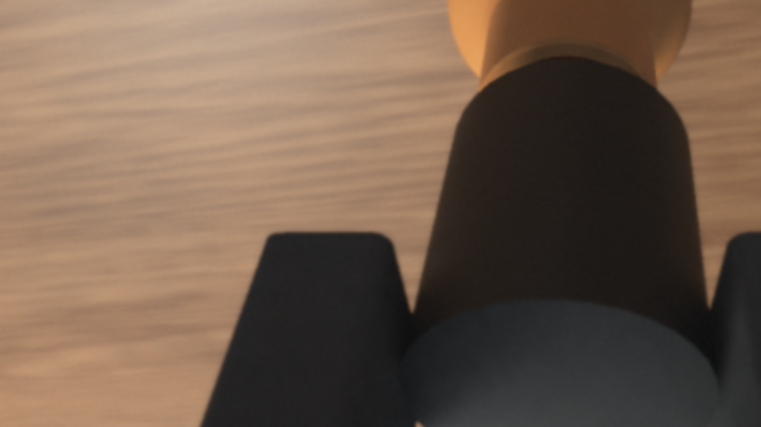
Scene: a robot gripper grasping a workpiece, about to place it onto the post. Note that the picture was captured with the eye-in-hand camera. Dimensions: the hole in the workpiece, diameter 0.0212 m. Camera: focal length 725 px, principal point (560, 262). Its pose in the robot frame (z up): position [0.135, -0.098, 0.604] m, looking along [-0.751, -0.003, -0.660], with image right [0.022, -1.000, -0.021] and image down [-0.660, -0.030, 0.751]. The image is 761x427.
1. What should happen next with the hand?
It's lined up and straight, so slide it straight on.
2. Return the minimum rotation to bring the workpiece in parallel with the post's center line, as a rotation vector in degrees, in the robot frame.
[2, -1, 0]
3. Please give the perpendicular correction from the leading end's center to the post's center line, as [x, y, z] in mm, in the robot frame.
[0.2, 0.4, 0.0]
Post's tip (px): (567, 121)
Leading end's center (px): (570, 161)
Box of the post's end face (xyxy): [475, 40, 659, 189]
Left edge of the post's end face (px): (475, 120)
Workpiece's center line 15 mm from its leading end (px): (564, 272)
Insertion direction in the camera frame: [0.02, -0.75, 0.66]
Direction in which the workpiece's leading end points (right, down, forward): [0.05, -0.74, 0.67]
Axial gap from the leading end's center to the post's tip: 6 mm
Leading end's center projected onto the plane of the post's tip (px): (571, 123)
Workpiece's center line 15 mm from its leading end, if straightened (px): (568, 274)
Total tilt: 2 degrees
